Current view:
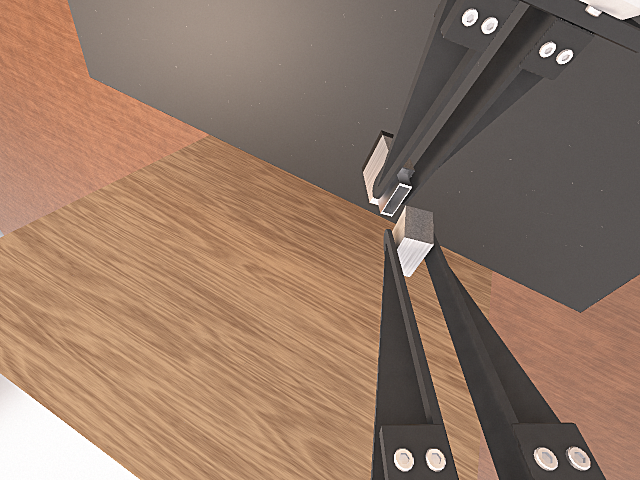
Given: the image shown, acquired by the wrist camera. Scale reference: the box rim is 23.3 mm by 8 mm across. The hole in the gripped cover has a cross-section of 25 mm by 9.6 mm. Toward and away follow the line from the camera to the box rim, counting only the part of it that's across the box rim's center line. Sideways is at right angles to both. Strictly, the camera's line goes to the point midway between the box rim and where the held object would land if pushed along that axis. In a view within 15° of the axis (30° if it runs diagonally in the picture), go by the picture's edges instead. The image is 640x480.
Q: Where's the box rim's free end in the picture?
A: (395, 200)
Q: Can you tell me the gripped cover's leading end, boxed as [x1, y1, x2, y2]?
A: [387, 205, 432, 246]
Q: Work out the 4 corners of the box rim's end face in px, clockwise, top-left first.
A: (399, 183), (412, 186), (391, 216), (380, 213)
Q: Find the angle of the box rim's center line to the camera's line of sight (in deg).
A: 41
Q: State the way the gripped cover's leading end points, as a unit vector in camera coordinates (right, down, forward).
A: [0.20, -0.77, 0.61]
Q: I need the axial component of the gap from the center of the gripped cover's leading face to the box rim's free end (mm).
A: 26
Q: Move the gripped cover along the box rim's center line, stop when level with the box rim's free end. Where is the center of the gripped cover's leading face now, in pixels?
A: (398, 196)
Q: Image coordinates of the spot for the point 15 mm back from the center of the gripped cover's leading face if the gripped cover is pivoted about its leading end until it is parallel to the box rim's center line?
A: (415, 248)
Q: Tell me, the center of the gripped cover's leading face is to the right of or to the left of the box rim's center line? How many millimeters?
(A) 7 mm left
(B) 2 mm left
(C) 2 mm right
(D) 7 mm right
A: C
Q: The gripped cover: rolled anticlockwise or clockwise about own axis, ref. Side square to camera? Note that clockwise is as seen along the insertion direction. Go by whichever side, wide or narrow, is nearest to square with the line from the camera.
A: Clockwise
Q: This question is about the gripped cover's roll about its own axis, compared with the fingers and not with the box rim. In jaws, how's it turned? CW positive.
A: +10°
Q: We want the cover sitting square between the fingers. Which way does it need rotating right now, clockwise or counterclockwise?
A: It needs rotating counterclockwise, by 10°.
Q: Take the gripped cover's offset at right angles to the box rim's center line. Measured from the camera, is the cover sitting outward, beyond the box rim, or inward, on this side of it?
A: Inward
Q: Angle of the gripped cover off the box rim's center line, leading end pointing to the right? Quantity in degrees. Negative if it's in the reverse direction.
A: 15
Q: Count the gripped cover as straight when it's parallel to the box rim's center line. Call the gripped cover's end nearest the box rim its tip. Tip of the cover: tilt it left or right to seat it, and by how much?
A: Left by 15°
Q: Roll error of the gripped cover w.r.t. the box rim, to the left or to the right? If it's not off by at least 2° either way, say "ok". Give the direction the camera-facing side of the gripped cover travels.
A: Left
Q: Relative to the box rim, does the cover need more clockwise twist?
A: Yes.
